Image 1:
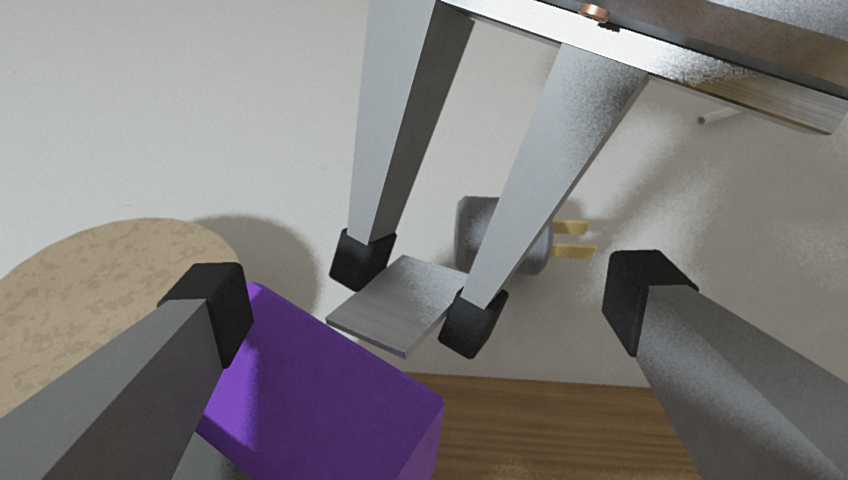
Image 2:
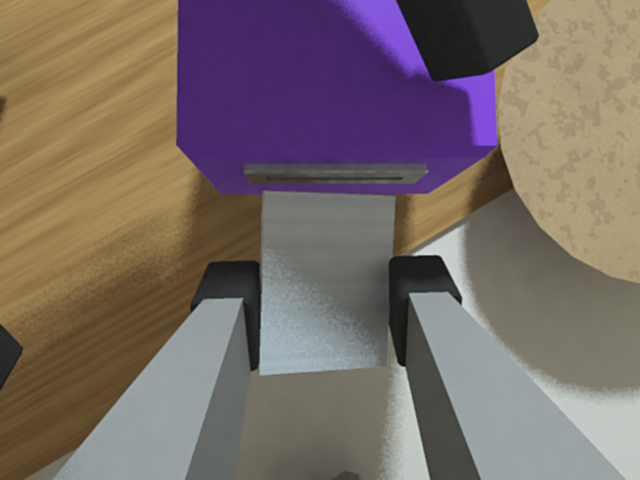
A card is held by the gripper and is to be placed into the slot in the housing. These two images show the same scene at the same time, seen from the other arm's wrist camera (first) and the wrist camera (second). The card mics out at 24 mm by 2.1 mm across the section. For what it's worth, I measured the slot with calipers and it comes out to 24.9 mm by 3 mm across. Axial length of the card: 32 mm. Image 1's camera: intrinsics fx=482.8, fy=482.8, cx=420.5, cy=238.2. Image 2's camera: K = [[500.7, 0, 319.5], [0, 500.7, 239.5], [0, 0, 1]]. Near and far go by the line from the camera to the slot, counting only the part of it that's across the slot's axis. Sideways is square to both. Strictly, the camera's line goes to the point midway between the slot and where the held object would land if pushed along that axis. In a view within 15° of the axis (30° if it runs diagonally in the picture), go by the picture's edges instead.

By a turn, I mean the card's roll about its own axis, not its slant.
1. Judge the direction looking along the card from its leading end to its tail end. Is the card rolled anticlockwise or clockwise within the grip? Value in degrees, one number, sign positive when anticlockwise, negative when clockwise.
+17
